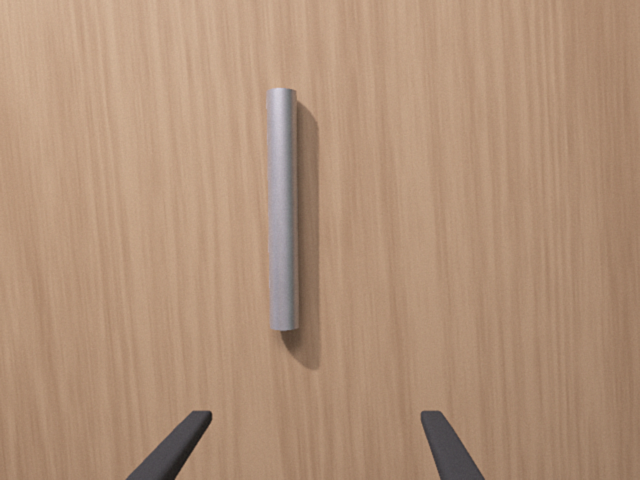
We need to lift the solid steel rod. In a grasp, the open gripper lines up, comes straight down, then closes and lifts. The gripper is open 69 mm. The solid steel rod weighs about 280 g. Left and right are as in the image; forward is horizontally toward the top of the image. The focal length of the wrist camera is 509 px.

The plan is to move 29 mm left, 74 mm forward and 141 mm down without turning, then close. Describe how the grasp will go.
It's held firmly, and lifts cleanly.

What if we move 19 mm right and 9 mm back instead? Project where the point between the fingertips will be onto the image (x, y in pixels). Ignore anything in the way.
(371, 444)

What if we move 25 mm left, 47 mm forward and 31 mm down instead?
(256, 265)

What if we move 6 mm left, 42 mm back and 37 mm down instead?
(307, 479)
